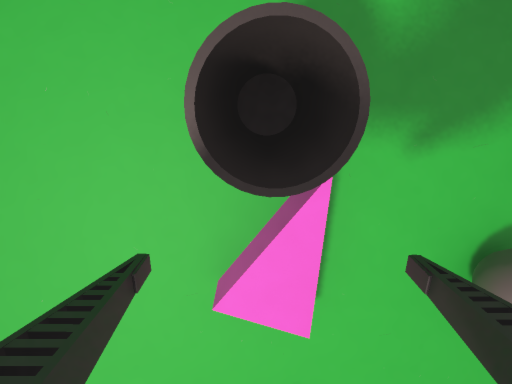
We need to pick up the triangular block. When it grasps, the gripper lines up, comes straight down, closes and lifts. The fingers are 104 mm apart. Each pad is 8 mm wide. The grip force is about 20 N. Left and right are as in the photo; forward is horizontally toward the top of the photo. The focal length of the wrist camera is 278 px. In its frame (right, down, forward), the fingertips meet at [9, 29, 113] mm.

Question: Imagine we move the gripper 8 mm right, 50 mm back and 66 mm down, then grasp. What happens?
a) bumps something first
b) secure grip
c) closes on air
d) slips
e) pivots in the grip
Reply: b
